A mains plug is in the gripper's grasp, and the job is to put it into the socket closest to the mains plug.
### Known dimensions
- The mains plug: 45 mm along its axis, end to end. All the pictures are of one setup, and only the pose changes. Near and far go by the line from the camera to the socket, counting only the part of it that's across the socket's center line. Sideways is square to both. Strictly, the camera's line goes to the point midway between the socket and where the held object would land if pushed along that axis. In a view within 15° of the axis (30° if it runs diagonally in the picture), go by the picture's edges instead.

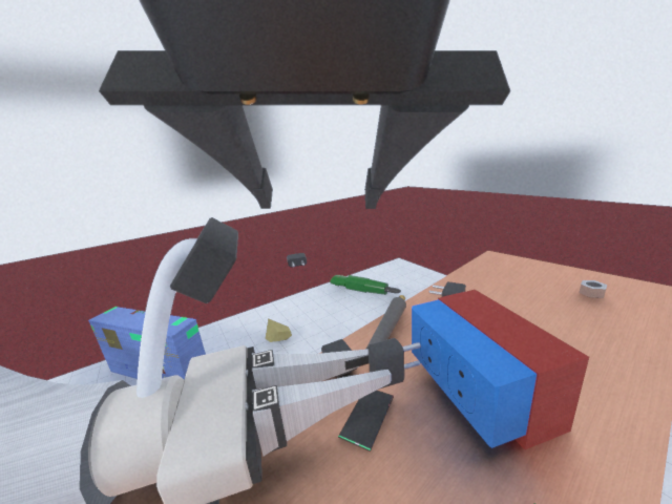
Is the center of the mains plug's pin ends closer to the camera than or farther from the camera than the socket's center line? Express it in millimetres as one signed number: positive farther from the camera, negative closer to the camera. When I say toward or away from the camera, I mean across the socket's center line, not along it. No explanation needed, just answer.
0.0

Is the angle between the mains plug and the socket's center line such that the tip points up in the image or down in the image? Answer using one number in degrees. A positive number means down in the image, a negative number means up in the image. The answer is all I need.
0

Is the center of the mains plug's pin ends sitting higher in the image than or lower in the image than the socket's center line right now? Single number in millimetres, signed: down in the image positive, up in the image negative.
0.0

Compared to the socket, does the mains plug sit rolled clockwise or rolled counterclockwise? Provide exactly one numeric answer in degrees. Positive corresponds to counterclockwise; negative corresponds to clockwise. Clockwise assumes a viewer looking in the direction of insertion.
0

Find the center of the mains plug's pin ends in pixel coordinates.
(419, 354)

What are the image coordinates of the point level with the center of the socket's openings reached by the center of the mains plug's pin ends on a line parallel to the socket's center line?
(430, 351)

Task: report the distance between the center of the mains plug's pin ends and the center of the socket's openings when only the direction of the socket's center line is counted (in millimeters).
10.4 mm

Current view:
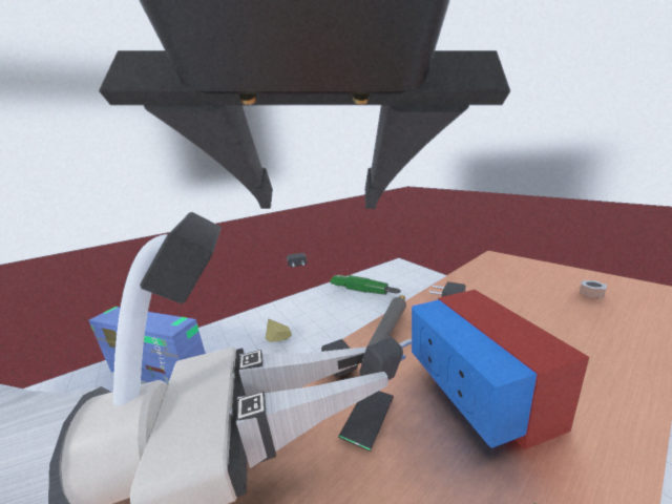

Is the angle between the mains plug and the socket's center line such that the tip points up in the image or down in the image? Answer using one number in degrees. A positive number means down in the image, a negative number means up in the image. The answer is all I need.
-9

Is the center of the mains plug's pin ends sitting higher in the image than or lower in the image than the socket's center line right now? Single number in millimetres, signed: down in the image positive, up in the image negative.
-6.7

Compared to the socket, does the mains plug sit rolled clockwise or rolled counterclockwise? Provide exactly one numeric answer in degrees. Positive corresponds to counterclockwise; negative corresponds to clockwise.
-15

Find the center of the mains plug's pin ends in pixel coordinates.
(407, 348)

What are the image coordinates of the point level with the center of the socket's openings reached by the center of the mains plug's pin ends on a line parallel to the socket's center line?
(428, 343)

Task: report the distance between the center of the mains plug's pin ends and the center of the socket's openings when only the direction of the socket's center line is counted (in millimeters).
20.4 mm

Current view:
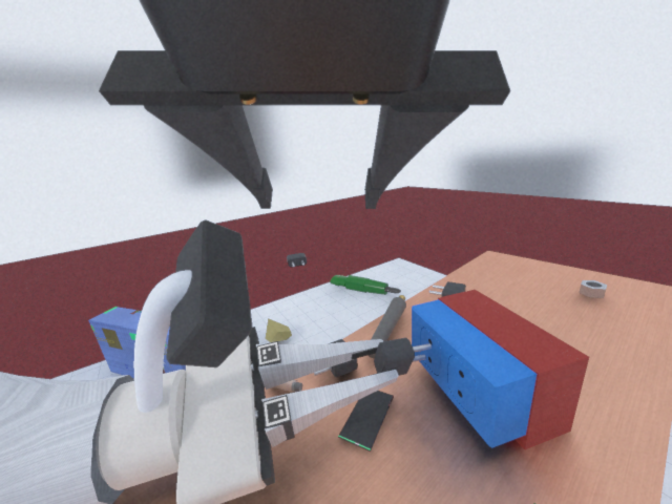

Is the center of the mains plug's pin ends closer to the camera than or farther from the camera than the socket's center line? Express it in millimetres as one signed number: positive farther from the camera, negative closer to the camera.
-5.0

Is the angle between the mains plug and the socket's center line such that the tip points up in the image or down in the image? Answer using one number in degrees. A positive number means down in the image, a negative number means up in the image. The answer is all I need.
4

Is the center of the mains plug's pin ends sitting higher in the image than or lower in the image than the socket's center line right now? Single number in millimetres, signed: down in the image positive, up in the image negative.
0.0

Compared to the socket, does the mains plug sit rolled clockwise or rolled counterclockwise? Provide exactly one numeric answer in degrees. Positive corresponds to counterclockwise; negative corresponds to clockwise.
-25

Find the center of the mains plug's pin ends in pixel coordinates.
(427, 351)

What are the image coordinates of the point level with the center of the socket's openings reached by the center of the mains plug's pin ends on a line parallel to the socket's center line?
(432, 350)

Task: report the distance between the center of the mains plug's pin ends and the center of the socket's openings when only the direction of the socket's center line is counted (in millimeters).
4.6 mm

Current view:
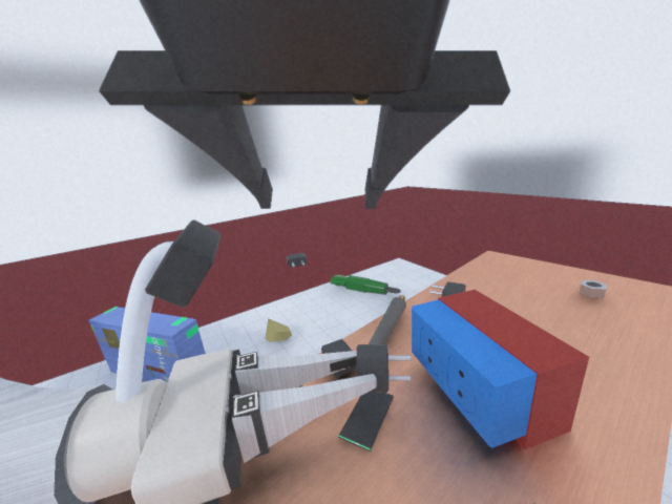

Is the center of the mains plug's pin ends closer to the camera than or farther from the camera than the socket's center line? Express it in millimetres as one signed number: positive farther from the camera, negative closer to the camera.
-7.9

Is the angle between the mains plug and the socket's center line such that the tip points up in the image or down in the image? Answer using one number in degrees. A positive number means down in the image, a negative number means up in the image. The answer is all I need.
15

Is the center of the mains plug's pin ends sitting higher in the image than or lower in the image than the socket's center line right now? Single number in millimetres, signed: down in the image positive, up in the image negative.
9.1

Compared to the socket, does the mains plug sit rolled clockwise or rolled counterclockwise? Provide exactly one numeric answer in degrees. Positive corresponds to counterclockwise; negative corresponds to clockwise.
6

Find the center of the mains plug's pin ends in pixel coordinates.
(411, 368)

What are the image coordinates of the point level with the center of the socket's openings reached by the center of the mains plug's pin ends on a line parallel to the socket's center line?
(438, 360)

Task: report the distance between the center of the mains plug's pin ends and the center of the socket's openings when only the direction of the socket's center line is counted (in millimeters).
25.4 mm

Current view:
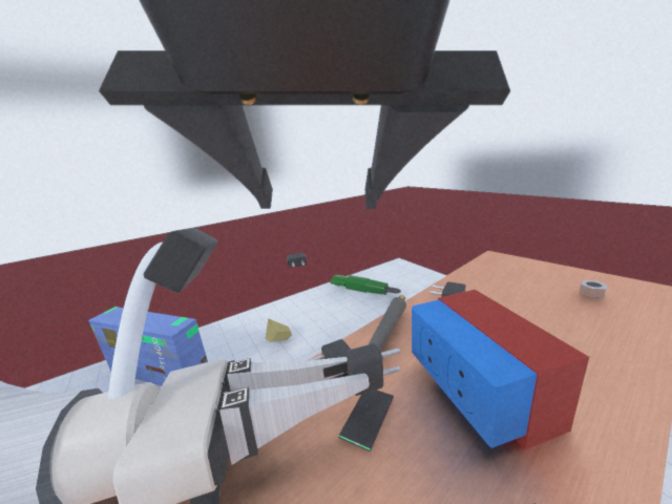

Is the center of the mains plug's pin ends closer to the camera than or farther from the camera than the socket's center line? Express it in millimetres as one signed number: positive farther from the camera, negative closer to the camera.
-0.1

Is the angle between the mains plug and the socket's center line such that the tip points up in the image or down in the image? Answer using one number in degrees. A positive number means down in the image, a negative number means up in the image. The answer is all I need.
0

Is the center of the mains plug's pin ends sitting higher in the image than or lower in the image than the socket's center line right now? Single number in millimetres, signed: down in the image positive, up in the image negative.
0.0

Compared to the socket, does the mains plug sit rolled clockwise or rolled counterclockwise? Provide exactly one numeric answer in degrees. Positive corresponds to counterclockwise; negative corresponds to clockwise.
0

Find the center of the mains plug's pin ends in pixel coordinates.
(399, 359)

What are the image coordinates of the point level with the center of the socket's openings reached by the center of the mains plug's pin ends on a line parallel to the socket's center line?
(430, 351)

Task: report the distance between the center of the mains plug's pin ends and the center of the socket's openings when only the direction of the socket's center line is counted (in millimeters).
29.7 mm

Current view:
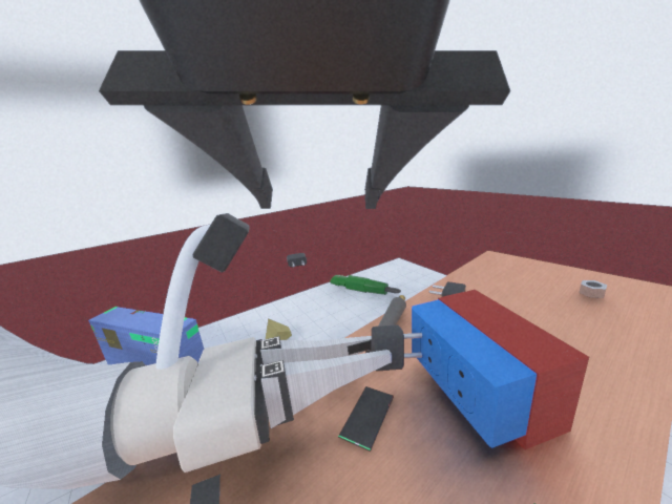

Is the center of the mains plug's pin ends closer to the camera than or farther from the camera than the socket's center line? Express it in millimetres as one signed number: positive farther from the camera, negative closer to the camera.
4.3

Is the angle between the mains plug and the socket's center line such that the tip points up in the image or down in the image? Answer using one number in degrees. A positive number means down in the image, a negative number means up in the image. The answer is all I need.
10

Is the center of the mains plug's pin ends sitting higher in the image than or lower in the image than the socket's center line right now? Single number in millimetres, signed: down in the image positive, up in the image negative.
-6.7

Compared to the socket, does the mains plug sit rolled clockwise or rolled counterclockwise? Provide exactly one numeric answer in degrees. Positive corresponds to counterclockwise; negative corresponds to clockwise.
9

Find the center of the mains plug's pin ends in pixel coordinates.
(421, 345)

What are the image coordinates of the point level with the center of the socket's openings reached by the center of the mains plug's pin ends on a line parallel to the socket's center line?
(425, 344)

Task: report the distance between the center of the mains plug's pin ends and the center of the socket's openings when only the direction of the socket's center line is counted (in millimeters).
3.6 mm

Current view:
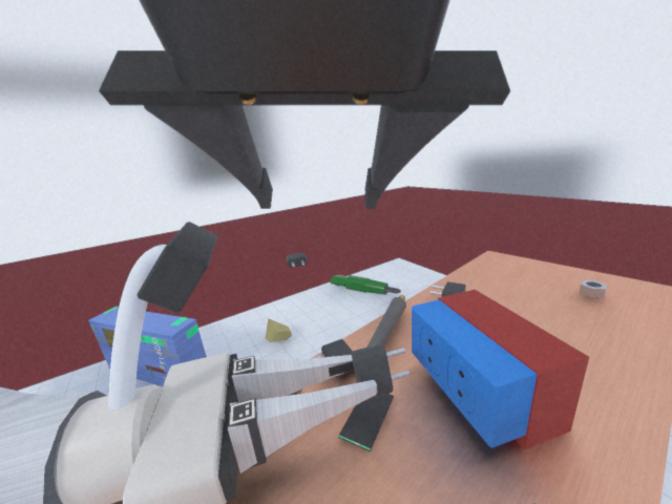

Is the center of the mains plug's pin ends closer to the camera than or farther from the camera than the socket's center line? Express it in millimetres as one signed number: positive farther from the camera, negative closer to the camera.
-3.8

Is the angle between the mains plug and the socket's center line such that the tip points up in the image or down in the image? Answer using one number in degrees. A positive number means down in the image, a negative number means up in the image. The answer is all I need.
0

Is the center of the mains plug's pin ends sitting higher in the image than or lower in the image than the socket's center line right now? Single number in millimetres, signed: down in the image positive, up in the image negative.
3.0

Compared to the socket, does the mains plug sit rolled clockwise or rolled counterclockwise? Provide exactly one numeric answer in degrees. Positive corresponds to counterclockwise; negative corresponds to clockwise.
23

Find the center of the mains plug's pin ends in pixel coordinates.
(406, 361)

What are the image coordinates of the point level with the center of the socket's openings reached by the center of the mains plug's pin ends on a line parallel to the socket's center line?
(433, 354)

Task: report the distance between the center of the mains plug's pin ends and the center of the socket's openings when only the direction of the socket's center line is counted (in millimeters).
25.4 mm

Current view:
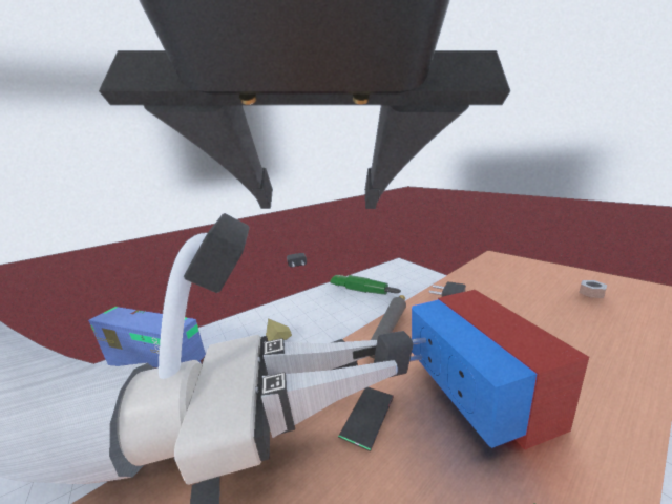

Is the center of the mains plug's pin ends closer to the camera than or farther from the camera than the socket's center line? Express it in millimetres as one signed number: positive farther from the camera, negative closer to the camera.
6.3

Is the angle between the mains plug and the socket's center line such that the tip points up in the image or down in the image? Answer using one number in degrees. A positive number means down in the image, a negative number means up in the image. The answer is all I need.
4

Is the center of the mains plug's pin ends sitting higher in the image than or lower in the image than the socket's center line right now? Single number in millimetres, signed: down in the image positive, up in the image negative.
-3.5

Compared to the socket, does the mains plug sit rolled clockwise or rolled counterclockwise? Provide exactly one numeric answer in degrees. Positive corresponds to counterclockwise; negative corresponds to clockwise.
-4

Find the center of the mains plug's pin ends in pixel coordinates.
(423, 348)

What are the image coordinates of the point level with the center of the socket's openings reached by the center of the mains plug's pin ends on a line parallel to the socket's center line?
(425, 347)

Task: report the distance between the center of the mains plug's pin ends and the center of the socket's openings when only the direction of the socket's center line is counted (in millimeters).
2.2 mm
